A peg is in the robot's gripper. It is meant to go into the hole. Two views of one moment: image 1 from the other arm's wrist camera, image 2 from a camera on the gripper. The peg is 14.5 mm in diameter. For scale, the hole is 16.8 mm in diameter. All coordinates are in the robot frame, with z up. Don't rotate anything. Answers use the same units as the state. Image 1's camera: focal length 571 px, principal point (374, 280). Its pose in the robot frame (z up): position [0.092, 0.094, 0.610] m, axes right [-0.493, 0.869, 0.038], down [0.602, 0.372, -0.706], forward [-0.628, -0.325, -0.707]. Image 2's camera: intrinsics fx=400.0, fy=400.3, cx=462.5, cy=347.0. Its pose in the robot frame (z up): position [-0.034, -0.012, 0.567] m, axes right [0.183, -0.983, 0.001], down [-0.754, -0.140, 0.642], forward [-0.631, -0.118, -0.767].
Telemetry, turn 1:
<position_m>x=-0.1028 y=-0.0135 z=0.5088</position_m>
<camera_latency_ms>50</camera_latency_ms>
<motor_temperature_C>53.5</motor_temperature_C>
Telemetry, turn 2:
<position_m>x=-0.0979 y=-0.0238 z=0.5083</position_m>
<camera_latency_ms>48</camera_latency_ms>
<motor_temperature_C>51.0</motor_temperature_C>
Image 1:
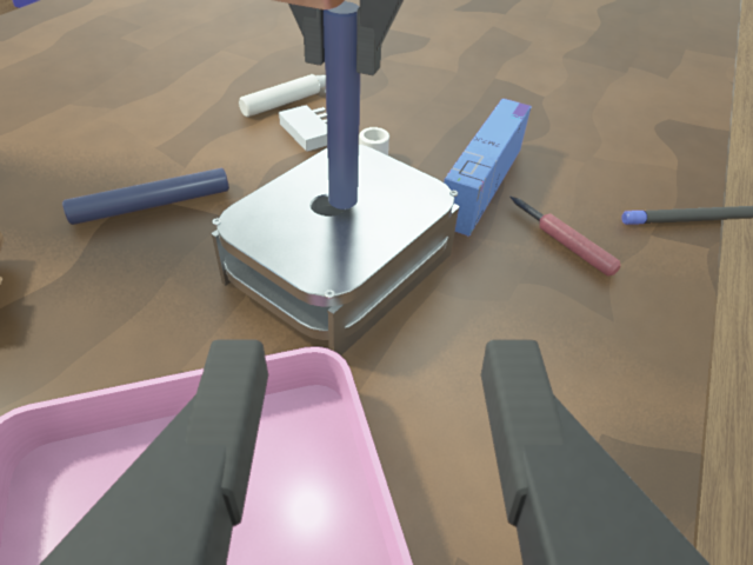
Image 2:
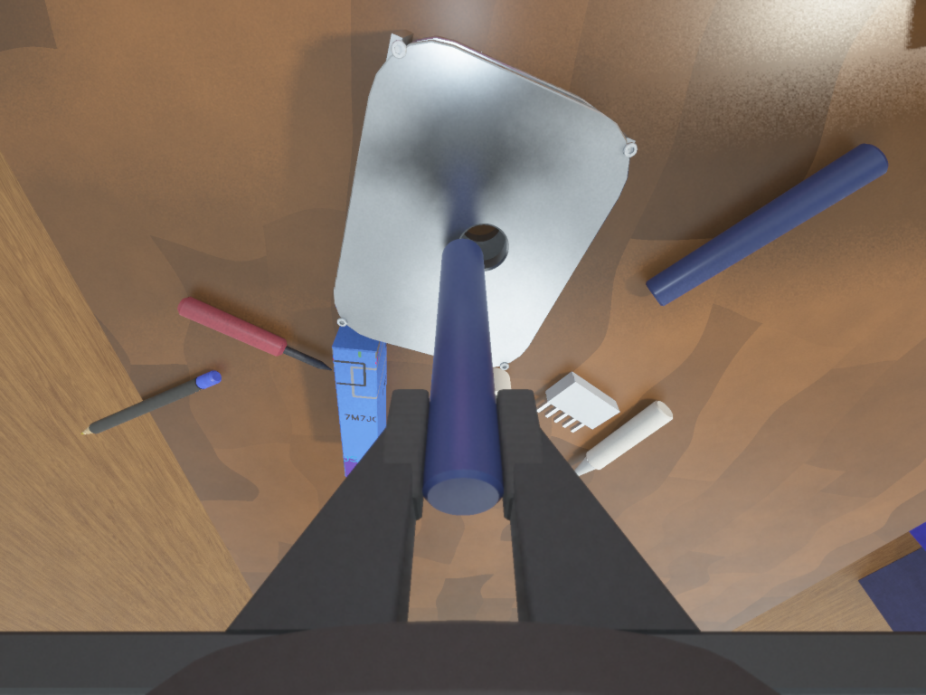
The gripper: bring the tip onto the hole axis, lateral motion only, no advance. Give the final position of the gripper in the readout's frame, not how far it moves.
x=-0.0949 y=-0.0306 z=0.5083

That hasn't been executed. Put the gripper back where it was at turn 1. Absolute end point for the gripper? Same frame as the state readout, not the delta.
x=-0.1028 y=-0.0135 z=0.5088

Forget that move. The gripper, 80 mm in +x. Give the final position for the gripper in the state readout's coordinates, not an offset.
x=-0.0179 y=-0.0238 z=0.5083

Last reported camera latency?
48 ms
